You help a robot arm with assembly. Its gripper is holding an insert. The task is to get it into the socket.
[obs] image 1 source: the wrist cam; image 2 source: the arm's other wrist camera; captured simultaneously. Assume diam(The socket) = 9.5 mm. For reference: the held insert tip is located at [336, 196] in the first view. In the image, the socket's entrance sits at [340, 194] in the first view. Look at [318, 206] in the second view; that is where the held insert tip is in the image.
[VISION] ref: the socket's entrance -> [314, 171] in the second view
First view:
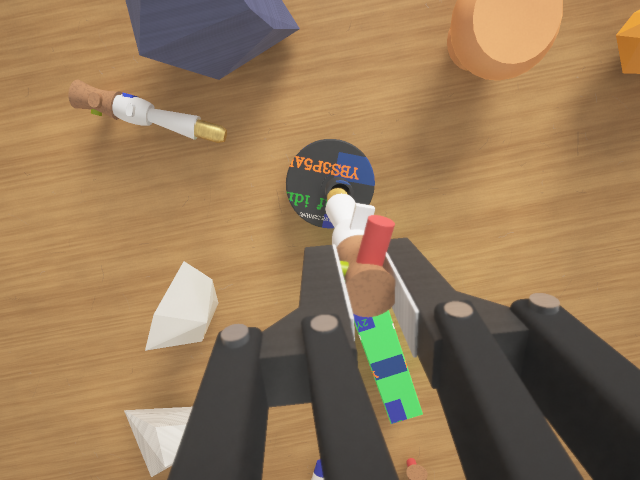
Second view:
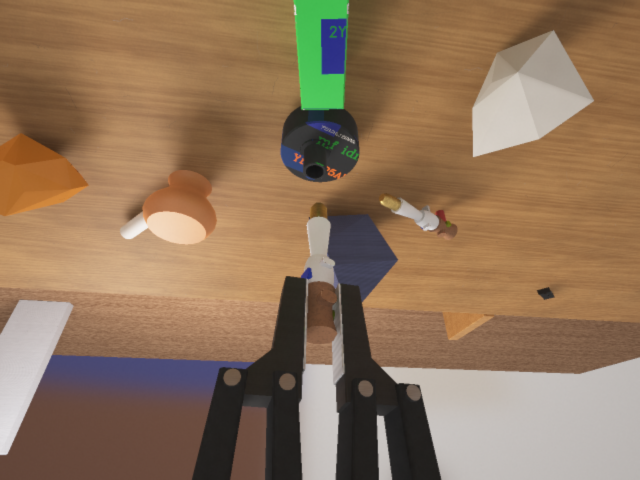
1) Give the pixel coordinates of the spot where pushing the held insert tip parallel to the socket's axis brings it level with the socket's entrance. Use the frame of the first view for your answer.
[333, 189]
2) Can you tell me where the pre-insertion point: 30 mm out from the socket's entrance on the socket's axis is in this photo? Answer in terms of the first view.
[346, 205]
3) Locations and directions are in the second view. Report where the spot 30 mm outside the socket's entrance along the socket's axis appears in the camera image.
[313, 217]
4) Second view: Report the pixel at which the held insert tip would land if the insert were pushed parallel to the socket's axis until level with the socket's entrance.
[318, 176]
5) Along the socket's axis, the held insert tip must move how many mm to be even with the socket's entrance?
21.0 mm
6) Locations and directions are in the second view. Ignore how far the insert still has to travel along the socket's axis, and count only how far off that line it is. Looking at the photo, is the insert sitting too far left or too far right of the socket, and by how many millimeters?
Too far right, 2.2 mm
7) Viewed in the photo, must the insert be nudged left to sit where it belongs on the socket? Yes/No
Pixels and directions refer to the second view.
Yes
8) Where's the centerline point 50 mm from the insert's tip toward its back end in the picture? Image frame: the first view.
[357, 255]
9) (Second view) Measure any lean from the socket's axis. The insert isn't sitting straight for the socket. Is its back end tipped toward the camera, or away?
Toward
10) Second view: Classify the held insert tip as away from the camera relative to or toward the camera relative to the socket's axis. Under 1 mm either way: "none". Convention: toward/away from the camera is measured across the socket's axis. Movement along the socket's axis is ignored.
away
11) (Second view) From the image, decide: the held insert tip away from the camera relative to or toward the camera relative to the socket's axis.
away
